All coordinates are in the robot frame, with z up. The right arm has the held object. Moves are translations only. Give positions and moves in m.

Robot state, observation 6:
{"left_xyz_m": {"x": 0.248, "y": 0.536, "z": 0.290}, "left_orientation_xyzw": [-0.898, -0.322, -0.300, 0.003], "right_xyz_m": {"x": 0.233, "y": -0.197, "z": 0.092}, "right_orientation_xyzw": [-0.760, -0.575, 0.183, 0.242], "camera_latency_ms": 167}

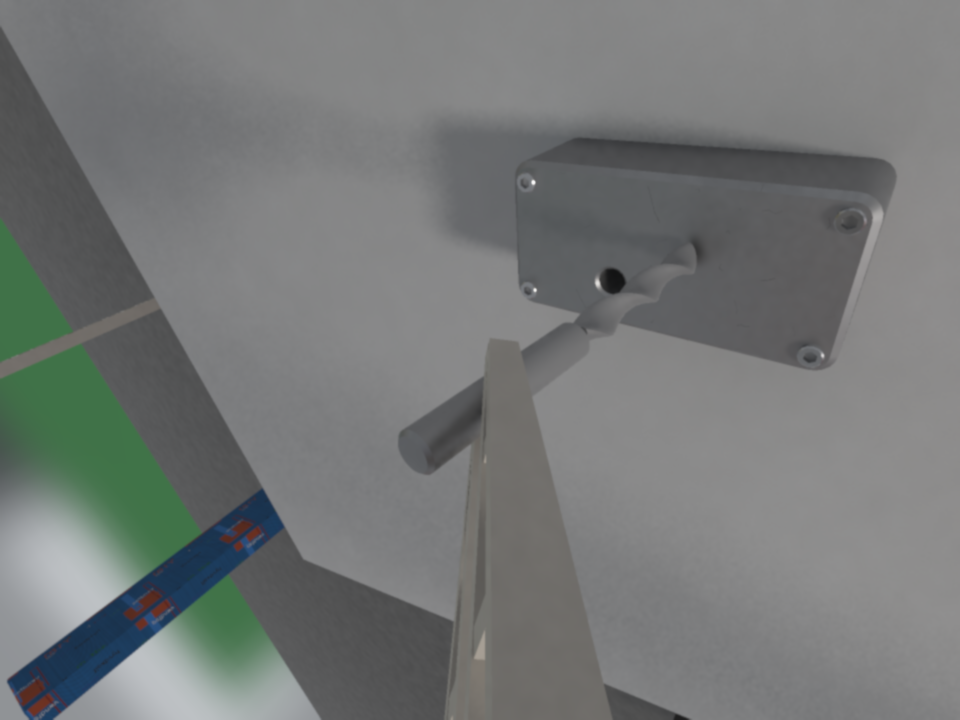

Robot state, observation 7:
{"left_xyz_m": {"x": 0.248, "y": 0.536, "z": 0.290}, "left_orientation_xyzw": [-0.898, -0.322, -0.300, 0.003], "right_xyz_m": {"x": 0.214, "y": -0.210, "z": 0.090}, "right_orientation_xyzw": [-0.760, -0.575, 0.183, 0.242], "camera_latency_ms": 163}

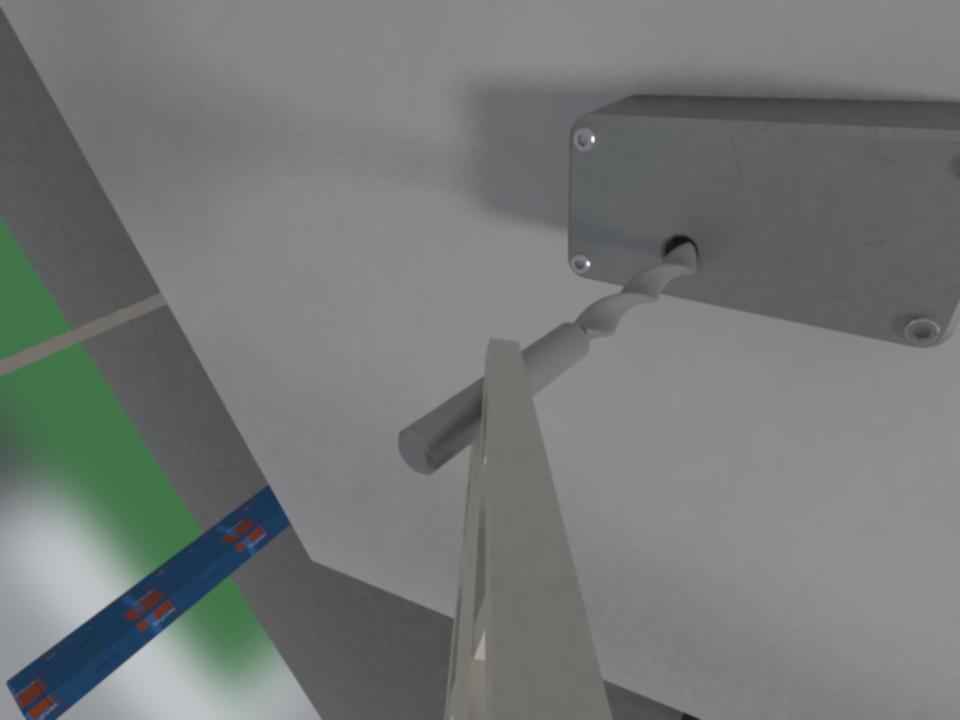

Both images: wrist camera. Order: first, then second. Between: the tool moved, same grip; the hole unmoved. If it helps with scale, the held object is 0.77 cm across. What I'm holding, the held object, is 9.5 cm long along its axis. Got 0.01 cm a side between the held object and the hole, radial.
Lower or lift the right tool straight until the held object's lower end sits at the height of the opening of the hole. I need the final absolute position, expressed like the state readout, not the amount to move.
{"x": 0.214, "y": -0.210, "z": 0.090}

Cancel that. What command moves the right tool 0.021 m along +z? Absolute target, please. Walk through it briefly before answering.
Now at {"x": 0.214, "y": -0.210, "z": 0.090}
Move by {"x": 0.000, "y": 0.000, "z": 0.021}
x: 0.214 + 0.000 = 0.214
y: -0.210 + 0.000 = -0.210
z: 0.090 + 0.021 = 0.111
=> {"x": 0.214, "y": -0.210, "z": 0.111}
